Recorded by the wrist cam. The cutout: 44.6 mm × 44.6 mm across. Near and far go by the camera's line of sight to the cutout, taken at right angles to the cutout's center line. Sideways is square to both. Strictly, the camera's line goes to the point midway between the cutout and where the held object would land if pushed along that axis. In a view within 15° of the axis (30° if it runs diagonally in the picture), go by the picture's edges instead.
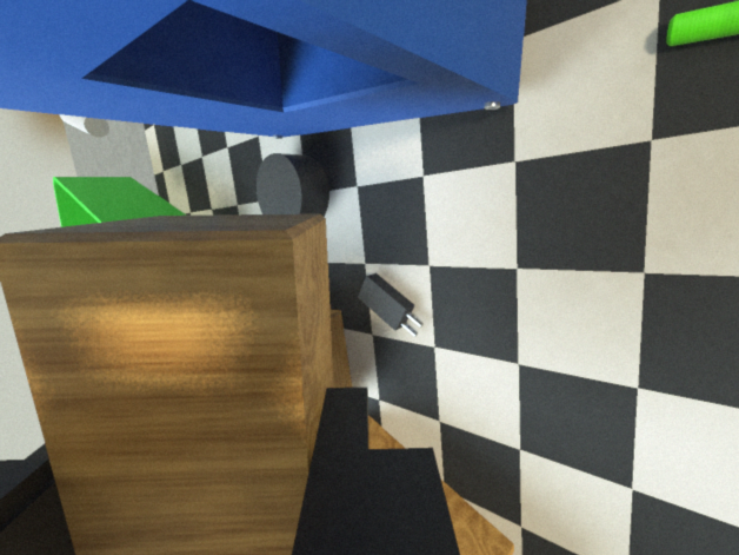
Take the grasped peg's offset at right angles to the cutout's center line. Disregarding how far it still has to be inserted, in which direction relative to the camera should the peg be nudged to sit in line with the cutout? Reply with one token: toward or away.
away
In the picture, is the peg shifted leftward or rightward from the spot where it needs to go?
It's shifted leftward.
